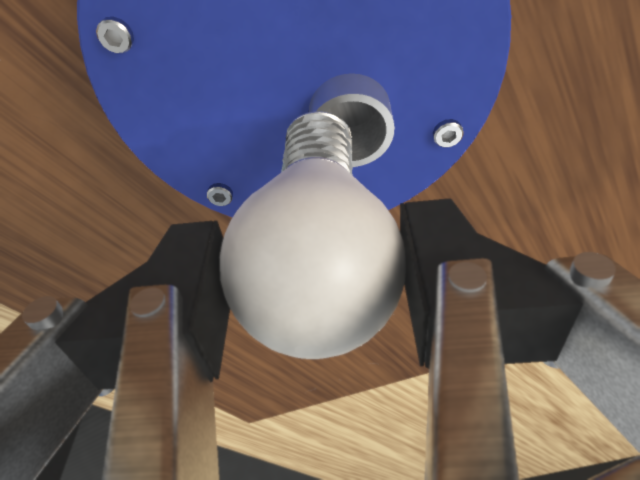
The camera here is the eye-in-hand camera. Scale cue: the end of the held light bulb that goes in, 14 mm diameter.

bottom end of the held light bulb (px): [318, 136]
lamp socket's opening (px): [351, 133]
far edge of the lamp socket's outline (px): [351, 161]
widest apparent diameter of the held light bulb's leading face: 64 px
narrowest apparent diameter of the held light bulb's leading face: 49 px
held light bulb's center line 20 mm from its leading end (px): [315, 209]
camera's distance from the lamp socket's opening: 10.1 cm
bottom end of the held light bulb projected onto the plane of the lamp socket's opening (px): [318, 127]
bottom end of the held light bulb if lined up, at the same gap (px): [351, 141]
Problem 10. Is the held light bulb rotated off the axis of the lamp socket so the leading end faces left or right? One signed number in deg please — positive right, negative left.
2
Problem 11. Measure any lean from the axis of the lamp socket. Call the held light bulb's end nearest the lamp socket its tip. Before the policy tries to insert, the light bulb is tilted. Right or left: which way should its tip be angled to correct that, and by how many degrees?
Left, 2 degrees
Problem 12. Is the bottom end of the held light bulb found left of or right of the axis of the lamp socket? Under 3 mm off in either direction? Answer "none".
left
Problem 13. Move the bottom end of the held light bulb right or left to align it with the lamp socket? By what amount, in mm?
6.9 mm right
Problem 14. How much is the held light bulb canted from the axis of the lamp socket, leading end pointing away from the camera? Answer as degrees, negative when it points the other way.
-7
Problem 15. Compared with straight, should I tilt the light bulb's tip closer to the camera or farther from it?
Farther from the camera.
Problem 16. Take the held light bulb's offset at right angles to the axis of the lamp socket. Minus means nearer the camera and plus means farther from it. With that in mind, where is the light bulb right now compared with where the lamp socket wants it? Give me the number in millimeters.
-1.8 mm
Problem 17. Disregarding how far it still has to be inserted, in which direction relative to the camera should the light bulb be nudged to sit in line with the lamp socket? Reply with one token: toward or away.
away
